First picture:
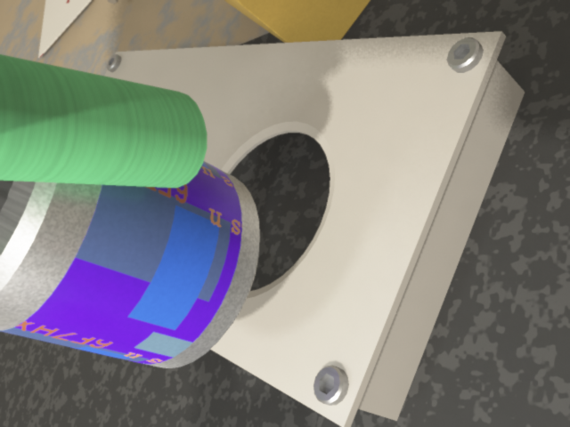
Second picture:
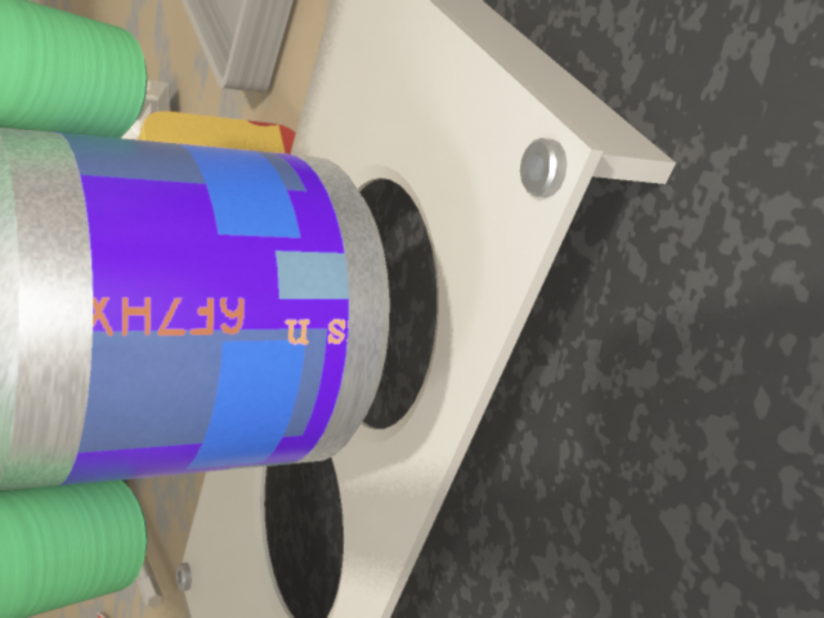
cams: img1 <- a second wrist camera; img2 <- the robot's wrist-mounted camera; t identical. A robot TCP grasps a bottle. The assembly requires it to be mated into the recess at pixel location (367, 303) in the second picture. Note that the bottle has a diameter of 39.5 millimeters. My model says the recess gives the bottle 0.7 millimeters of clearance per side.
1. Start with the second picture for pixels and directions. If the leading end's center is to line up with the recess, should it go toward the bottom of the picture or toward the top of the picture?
Up
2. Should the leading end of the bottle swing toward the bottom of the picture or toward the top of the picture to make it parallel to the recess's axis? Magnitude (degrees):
0.5° down
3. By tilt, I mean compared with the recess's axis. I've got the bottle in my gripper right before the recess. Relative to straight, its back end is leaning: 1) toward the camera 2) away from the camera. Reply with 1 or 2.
1
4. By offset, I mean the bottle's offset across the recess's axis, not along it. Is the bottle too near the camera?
Yes
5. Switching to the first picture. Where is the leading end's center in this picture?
(195, 269)
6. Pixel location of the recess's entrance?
(259, 207)
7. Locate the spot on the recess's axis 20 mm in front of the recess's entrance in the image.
(194, 171)
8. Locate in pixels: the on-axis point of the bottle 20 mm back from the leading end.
(109, 237)
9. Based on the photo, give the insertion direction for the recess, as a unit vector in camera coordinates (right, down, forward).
[0.67, 0.38, 0.64]
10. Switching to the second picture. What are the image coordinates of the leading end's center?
(321, 308)
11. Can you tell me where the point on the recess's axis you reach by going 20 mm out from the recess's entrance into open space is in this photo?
(250, 302)
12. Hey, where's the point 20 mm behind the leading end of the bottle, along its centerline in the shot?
(172, 308)
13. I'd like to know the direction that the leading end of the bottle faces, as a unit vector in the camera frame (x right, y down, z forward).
[0.85, 0.00, 0.53]
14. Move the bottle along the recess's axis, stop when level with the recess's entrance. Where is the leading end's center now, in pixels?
(441, 310)
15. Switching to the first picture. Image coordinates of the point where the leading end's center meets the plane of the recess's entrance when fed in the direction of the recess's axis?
(260, 297)
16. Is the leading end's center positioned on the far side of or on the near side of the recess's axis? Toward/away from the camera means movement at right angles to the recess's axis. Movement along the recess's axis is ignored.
Near side
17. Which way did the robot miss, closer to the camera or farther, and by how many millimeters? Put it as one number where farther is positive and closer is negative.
-14 mm
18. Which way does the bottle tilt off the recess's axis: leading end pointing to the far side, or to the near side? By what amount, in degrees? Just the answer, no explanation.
1.2° to the far side
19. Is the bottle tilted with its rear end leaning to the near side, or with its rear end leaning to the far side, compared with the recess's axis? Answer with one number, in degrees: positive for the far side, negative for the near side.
-1.2
